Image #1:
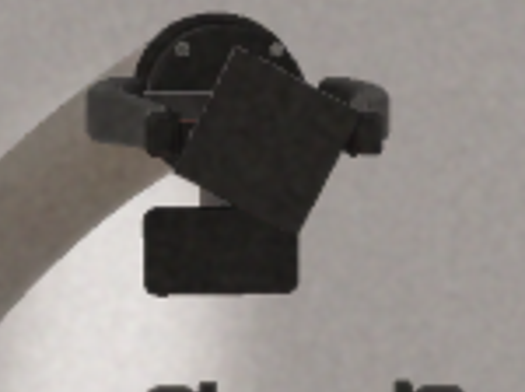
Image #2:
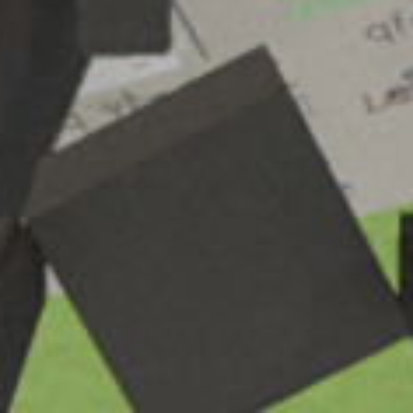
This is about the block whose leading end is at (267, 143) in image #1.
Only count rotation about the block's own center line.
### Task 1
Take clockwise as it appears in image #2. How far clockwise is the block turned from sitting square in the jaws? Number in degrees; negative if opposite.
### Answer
-27
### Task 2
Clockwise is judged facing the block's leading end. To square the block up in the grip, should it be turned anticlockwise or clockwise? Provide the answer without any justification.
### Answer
anticlockwise
